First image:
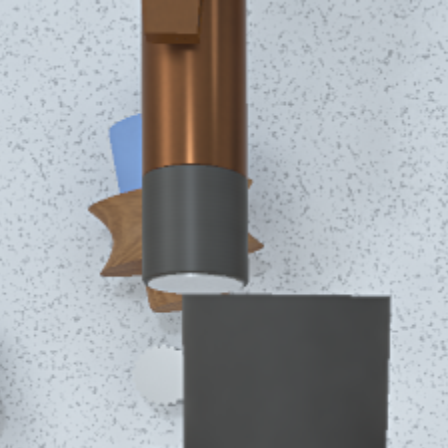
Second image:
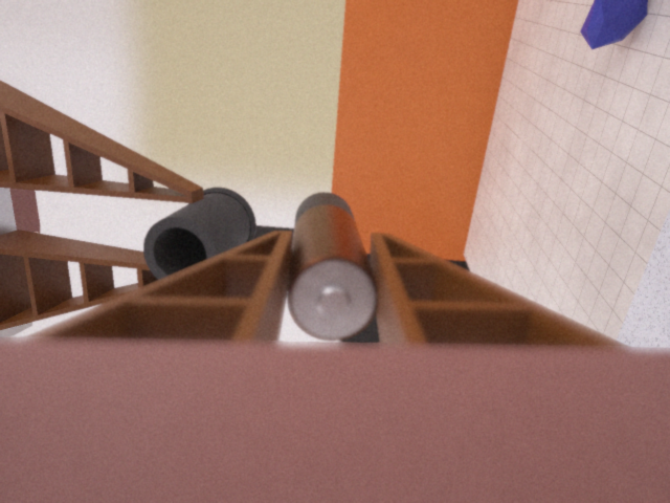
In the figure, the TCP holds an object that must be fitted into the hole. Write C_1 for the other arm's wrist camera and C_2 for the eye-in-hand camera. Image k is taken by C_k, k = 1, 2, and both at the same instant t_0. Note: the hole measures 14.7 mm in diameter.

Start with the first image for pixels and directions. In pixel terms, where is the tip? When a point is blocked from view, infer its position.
[195, 285]
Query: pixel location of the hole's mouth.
[286, 294]
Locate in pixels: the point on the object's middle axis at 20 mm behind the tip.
[194, 138]
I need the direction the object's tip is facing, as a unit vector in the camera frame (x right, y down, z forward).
[0.01, 1.00, 0.00]
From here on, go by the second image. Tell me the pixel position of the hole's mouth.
[179, 254]
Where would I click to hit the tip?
[324, 220]
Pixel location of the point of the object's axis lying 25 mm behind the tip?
[327, 251]
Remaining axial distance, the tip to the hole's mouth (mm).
1 mm
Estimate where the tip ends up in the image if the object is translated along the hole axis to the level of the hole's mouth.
[324, 219]
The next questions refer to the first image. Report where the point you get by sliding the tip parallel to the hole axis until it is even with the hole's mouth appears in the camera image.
[195, 294]
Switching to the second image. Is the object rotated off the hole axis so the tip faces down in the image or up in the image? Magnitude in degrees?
1 degree down
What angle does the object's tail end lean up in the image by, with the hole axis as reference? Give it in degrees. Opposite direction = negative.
1
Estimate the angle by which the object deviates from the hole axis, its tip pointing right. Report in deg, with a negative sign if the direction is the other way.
-11
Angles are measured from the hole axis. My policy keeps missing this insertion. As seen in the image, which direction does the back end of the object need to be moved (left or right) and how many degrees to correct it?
Left, 11 degrees
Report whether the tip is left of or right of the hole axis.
right
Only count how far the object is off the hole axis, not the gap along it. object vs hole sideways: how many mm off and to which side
39 mm, right
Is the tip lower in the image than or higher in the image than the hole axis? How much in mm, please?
11 mm higher
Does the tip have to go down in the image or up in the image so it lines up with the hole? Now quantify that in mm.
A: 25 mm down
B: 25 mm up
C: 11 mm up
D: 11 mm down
D
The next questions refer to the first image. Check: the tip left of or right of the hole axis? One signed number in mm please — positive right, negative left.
-10
